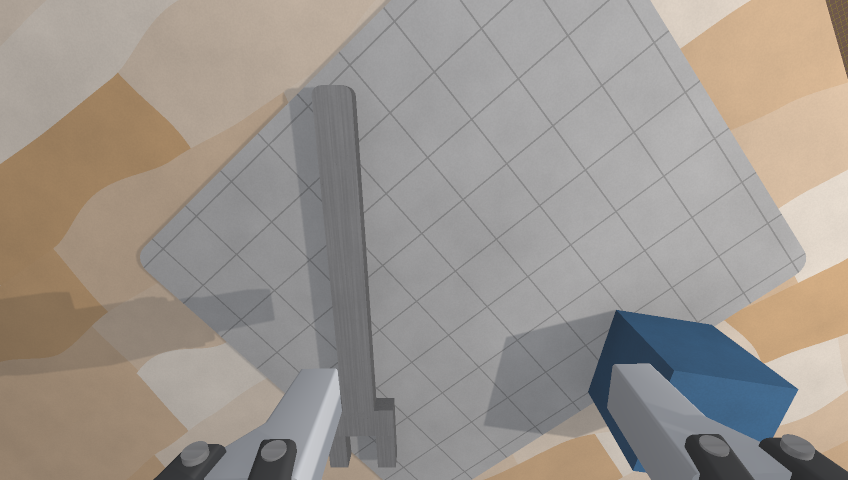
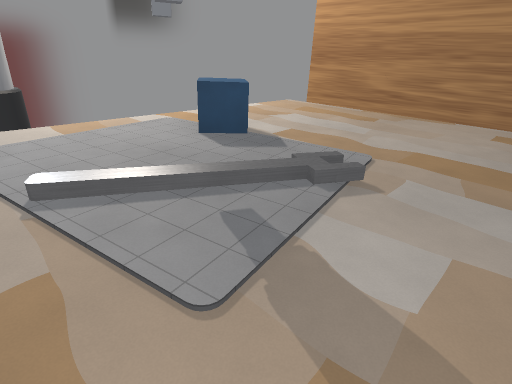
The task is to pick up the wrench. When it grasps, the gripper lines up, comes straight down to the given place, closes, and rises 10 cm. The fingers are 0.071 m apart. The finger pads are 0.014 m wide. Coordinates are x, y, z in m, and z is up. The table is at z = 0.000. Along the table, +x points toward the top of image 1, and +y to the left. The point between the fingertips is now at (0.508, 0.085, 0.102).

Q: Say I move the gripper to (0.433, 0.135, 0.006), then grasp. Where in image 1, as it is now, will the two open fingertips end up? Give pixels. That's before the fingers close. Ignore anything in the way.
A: (296, 390) and (424, 389)

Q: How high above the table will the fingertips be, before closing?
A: 0.006 m

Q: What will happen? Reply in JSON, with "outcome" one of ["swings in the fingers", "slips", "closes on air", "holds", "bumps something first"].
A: {"outcome": "holds"}

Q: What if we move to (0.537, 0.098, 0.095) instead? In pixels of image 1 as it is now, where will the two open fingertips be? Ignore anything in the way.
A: (291, 279) and (564, 274)

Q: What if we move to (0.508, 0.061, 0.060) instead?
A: (429, 315) and (625, 311)

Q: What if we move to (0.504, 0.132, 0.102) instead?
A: (167, 401) and (430, 398)

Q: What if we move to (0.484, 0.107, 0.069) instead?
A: (303, 387) and (498, 384)

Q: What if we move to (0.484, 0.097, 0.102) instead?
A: (303, 461) and (555, 459)

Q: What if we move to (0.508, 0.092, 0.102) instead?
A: (316, 390) and (585, 387)

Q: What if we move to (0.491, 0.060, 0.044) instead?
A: (432, 333) and (604, 330)
